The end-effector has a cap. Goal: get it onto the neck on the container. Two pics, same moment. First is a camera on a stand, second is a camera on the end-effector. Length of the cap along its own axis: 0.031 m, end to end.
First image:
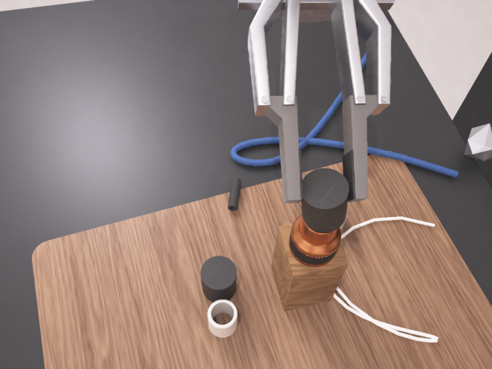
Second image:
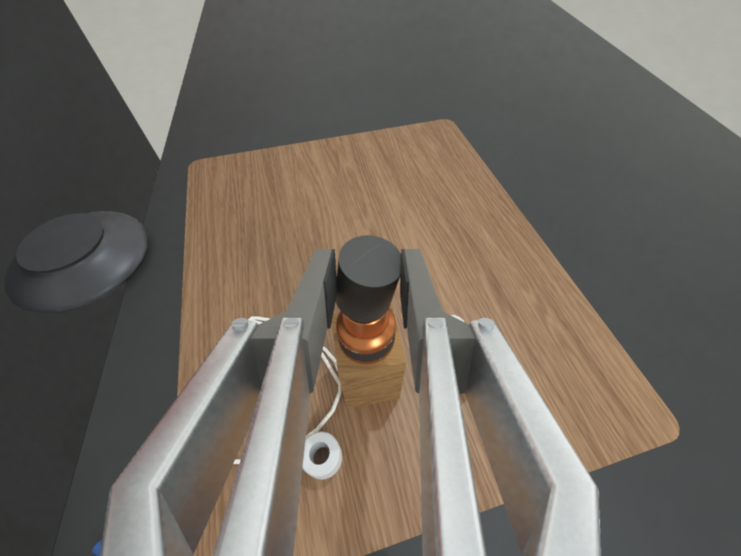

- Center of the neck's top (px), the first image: [321, 217]
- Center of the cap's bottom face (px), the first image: [323, 212]
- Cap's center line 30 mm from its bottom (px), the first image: [324, 188]
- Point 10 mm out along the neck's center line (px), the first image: [323, 209]
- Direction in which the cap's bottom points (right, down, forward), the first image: [0.11, 0.52, 0.85]
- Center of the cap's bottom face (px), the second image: [363, 297]
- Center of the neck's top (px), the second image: [364, 303]
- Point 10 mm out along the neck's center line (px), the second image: [364, 293]
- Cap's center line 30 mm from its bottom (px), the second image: [371, 260]
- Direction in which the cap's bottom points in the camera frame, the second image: [-0.15, 0.58, 0.80]
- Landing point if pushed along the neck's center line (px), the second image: [363, 303]
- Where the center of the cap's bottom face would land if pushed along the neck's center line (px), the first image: [322, 217]

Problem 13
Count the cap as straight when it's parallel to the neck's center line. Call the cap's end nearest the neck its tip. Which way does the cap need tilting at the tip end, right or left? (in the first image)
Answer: Left

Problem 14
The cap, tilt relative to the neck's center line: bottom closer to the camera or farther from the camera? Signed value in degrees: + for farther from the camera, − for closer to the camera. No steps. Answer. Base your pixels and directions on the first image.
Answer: 4

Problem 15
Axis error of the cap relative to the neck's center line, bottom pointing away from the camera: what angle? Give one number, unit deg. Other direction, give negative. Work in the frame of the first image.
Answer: 4
